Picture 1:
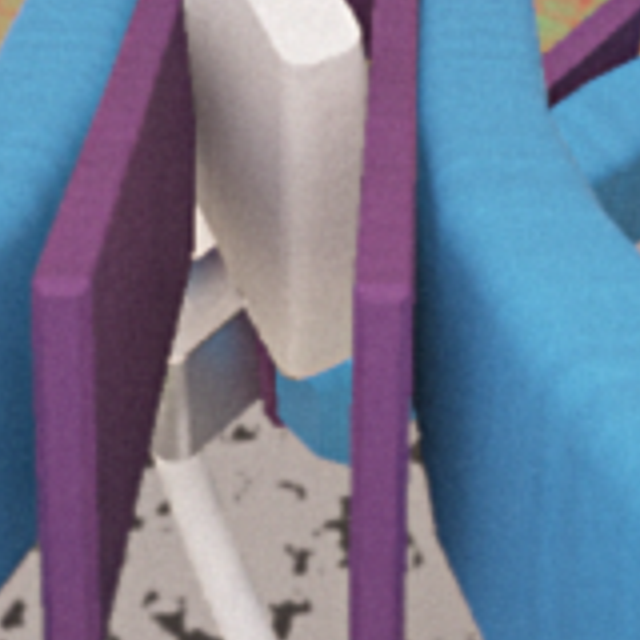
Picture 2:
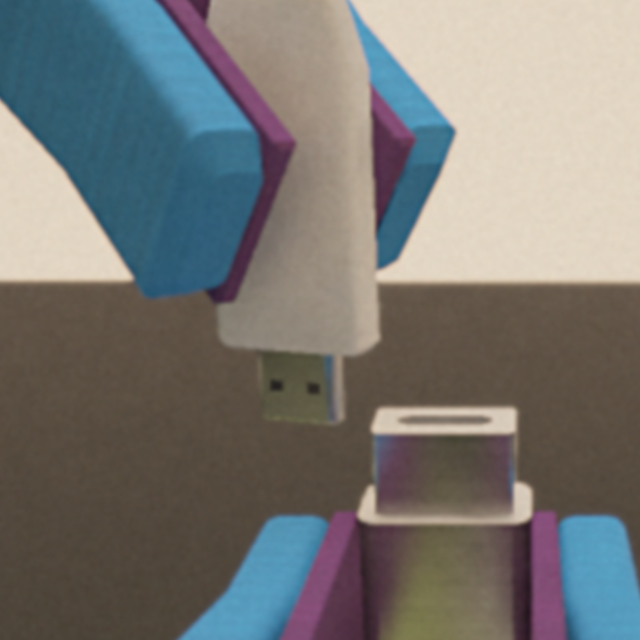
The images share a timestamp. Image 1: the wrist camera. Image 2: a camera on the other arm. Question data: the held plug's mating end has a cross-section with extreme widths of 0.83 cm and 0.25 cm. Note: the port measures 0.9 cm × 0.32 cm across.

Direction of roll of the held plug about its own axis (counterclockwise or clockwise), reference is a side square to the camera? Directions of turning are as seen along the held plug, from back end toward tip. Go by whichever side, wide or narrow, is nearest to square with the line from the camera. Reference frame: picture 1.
Counterclockwise

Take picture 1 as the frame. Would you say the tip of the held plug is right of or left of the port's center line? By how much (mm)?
Right, 8.0 mm

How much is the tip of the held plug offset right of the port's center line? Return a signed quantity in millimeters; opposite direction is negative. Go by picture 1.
8.0

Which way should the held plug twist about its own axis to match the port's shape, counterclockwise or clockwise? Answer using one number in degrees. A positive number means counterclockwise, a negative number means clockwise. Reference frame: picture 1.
17

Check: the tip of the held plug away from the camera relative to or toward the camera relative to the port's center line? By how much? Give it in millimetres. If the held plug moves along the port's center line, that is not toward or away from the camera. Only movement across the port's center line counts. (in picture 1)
Toward, 10.4 mm

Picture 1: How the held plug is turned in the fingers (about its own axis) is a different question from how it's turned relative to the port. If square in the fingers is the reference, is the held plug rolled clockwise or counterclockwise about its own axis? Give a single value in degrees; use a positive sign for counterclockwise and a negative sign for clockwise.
28
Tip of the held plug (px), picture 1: (275, 322)
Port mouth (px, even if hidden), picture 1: (139, 185)
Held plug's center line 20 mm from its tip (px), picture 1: (277, 153)
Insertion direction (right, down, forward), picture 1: [-0.06, 0.64, 0.77]
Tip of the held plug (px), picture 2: (303, 418)
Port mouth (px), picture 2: (445, 420)
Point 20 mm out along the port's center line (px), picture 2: (440, 202)
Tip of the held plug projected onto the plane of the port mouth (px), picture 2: (303, 419)
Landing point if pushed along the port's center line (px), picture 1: (275, 323)
